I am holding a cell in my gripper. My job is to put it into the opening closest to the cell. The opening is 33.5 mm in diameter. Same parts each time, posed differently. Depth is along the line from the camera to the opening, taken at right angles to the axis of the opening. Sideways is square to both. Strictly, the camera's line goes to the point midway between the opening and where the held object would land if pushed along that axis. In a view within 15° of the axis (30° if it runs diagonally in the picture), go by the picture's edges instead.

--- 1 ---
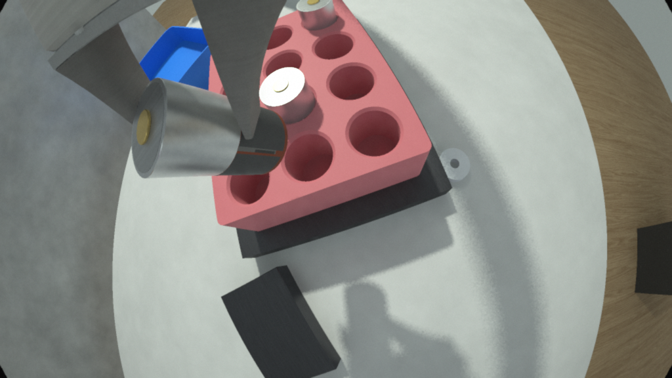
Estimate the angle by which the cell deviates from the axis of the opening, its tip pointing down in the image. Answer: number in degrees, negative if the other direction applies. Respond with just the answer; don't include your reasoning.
-16

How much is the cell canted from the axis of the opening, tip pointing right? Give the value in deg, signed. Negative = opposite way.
12
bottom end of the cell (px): [261, 141]
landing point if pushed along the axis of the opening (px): [291, 167]
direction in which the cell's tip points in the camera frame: [0.39, -0.06, 0.92]
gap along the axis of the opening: 4.03 cm

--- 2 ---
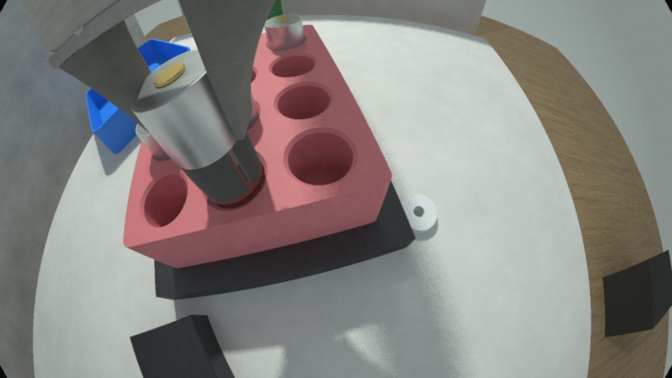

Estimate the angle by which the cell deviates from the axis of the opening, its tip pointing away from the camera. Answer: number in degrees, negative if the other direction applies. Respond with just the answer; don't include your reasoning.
0

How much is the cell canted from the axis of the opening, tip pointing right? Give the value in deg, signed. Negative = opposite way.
0
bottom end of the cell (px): [231, 174]
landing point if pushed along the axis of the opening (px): [232, 176]
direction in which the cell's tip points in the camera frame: [0.01, 0.48, 0.88]
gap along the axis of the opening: 0.19 cm

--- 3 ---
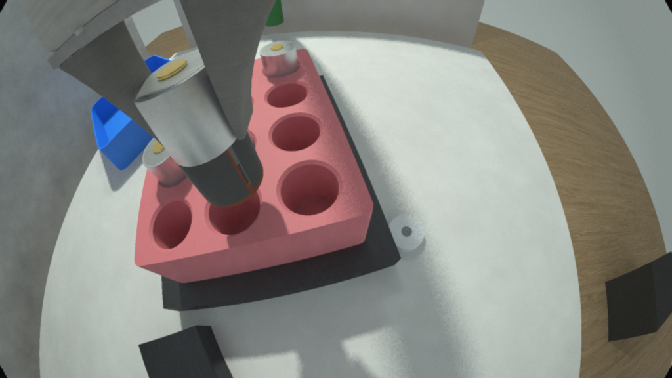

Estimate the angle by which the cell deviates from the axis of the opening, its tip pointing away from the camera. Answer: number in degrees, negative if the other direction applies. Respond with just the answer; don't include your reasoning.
-3
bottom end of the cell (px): [232, 179]
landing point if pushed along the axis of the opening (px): [247, 200]
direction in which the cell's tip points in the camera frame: [0.05, 0.56, 0.83]
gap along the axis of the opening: 2.19 cm

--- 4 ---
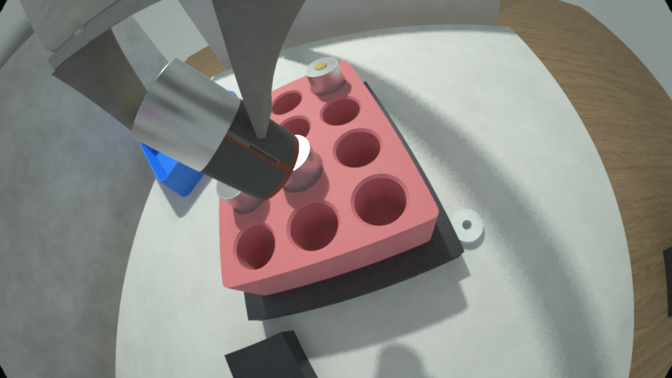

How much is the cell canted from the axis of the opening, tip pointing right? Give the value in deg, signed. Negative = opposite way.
24
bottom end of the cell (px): [275, 166]
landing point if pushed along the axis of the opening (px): [318, 215]
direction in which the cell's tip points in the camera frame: [0.64, 0.39, 0.66]
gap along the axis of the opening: 5.78 cm

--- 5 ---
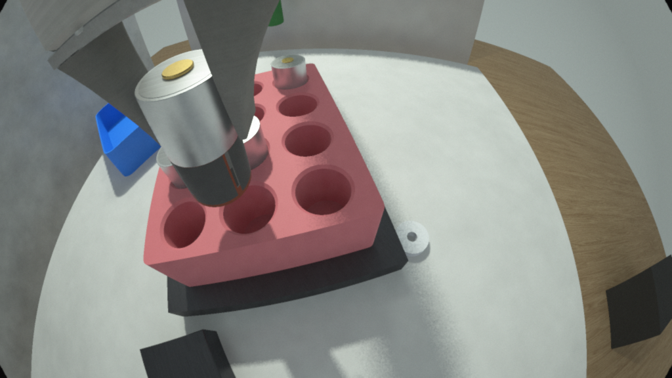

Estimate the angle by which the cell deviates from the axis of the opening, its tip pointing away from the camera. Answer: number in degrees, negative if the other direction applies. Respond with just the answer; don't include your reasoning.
6

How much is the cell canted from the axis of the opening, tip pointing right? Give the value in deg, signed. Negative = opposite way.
-4
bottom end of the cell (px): [220, 178]
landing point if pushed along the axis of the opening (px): [238, 207]
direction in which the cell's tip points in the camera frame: [-0.11, 0.54, 0.83]
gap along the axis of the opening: 2.74 cm

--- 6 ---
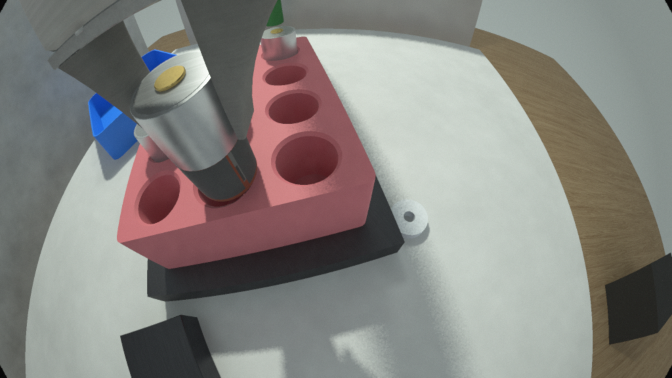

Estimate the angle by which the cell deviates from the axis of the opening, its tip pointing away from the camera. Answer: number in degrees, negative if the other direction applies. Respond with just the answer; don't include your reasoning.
8
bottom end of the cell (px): [227, 171]
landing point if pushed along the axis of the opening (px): [230, 176]
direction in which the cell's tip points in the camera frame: [-0.06, 0.42, 0.91]
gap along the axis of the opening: 0.44 cm

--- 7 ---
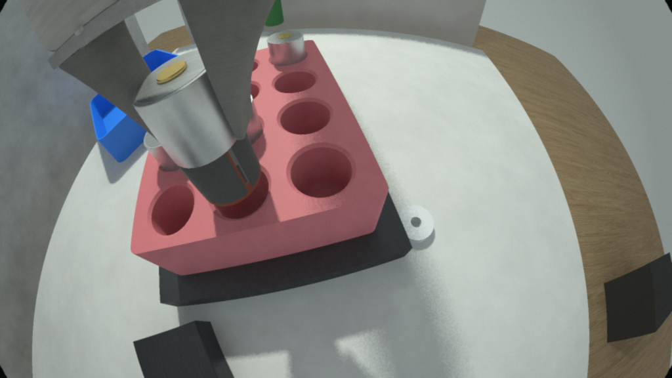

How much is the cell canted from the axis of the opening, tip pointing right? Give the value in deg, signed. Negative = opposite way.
0
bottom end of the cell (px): [230, 177]
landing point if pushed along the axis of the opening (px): [238, 189]
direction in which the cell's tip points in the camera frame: [0.01, 0.52, 0.85]
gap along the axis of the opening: 1.14 cm
